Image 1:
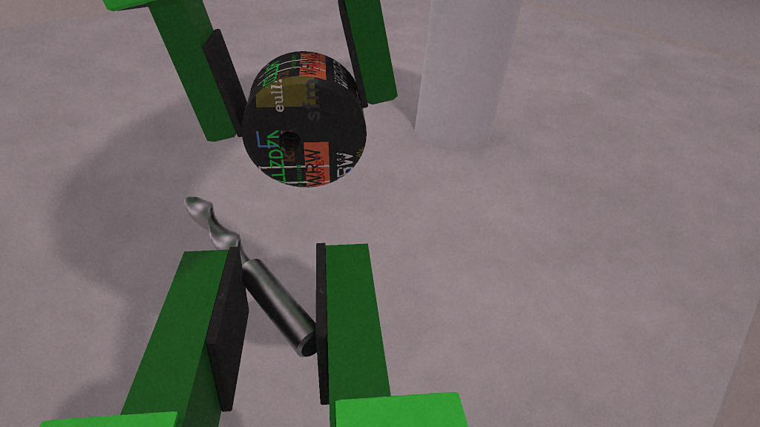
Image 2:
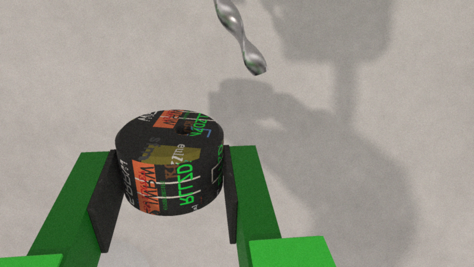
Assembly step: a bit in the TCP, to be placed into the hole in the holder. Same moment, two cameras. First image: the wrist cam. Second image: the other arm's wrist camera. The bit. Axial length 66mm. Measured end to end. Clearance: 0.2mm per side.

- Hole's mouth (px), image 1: [289, 142]
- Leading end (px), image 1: [194, 201]
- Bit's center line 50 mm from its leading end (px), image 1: [276, 301]
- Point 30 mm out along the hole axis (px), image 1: [284, 193]
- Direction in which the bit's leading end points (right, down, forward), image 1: [-0.61, -0.49, 0.63]
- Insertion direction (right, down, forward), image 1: [-0.09, -0.60, 0.79]
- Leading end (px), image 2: [260, 72]
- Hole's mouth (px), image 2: [184, 129]
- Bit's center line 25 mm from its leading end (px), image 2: [224, 8]
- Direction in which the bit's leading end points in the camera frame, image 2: [0.51, 0.78, 0.36]
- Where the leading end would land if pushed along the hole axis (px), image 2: [256, 126]
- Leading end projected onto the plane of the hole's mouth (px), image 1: [207, 164]
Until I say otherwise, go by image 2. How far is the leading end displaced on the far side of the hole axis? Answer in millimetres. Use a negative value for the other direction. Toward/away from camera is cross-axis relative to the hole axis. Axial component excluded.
3.3
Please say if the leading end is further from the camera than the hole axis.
Yes
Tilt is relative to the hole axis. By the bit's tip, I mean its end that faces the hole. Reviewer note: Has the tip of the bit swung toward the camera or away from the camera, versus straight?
The tip has swung 5° toward the camera.
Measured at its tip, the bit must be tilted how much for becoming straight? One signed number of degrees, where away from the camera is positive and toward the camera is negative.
+5°
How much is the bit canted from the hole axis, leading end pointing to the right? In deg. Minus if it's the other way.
32
